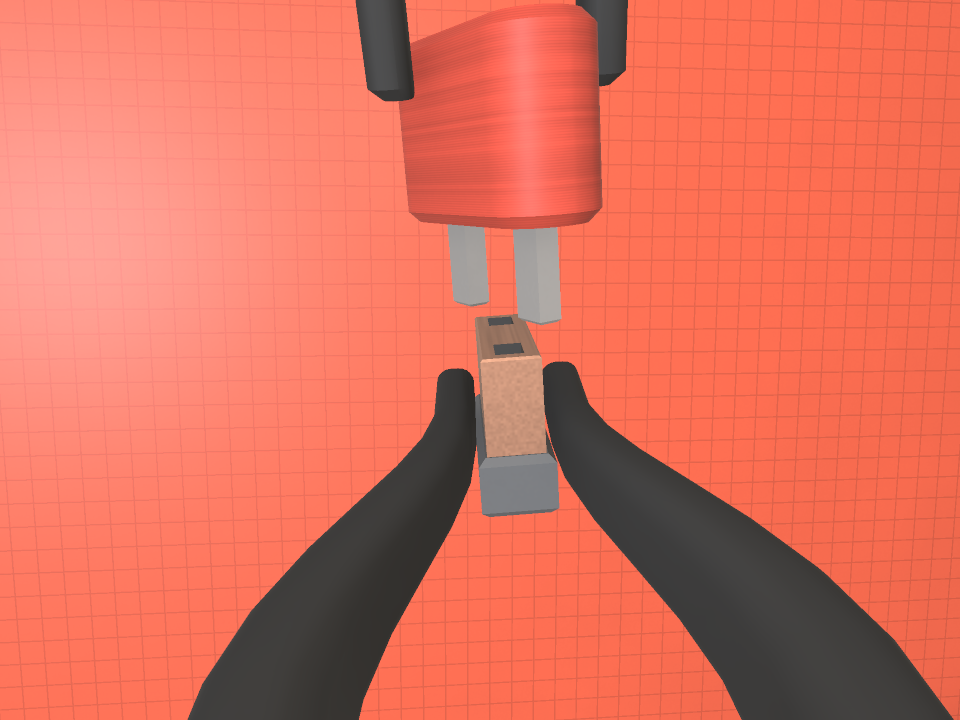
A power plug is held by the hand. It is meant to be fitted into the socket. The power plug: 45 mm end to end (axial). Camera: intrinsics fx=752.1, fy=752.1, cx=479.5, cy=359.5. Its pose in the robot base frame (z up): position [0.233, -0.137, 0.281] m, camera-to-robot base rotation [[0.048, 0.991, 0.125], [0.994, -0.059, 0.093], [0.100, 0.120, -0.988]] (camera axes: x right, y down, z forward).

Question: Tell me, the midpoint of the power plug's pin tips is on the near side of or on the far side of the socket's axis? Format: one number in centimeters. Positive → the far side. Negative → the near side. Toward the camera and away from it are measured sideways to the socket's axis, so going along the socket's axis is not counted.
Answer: -0.5
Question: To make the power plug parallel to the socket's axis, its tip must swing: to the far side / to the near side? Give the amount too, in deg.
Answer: 0°
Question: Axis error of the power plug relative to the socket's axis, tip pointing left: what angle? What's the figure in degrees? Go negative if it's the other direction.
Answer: 0
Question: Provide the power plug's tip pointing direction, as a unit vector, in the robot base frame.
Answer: [0.99, 0.04, -0.13]
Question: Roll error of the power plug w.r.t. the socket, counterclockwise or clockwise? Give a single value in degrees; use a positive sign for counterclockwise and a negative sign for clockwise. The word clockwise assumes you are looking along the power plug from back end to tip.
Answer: 28
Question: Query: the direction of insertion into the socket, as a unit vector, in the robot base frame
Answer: [0.99, 0.04, -0.13]
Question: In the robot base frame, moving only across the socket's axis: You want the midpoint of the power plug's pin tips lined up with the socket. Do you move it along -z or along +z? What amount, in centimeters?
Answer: -z, 0.5 cm
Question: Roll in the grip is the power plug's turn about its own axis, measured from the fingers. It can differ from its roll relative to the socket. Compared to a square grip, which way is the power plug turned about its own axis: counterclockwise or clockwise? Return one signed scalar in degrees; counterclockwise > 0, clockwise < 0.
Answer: 29
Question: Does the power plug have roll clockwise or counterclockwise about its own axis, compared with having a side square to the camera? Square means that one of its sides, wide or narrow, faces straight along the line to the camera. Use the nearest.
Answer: counterclockwise
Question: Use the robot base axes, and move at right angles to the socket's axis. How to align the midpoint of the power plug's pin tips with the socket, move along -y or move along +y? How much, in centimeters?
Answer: 0.0 cm
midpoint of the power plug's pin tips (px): (503, 311)
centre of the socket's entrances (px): (504, 333)
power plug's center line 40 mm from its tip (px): (487, 62)
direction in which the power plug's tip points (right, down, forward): [0.07, 0.96, 0.26]
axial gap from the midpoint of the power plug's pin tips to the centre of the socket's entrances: 0.5 cm
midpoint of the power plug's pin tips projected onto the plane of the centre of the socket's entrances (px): (504, 339)
